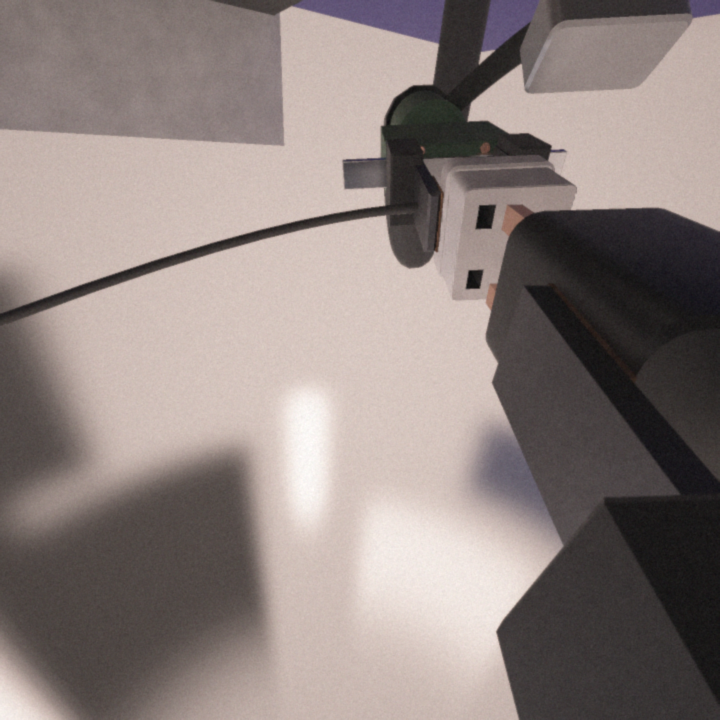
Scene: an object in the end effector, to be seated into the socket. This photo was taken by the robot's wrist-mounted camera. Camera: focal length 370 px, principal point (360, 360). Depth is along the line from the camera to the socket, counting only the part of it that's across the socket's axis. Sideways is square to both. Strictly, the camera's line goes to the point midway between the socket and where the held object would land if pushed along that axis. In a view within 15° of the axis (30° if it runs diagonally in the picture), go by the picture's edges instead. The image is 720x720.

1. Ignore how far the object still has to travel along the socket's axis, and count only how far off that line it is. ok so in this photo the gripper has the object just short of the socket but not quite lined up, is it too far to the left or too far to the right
too far to the right

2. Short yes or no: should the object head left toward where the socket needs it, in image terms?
Yes

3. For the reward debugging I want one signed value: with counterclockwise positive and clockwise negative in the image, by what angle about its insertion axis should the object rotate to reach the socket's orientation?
2°

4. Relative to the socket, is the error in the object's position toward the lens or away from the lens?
Toward the lens

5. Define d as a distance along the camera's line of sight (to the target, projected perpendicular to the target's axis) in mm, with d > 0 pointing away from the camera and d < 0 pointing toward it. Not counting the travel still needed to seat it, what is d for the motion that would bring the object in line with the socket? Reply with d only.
5.6

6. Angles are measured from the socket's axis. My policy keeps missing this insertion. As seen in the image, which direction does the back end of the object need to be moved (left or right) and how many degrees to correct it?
Left, 4 degrees

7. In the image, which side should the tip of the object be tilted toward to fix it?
Right

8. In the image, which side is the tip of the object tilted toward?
Left
